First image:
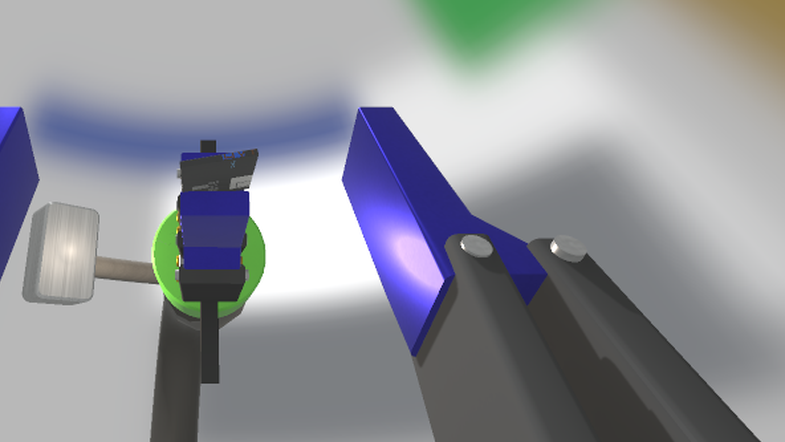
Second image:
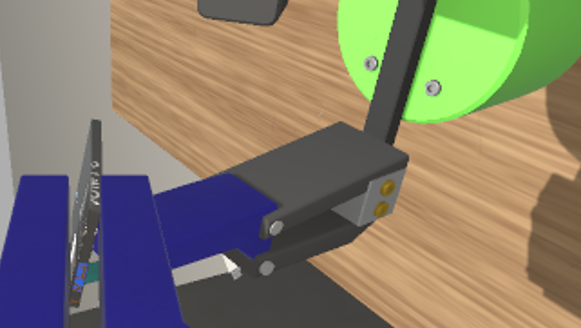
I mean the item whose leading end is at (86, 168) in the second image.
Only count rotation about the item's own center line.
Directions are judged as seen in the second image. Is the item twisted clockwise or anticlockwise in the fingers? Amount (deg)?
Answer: clockwise, 10 degrees

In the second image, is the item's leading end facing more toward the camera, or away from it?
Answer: away

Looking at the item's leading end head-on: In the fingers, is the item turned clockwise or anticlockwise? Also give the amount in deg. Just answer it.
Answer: anticlockwise, 10 degrees

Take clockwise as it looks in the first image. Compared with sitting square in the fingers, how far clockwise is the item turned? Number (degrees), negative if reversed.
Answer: -10

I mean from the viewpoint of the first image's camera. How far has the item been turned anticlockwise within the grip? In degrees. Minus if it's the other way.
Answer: 10
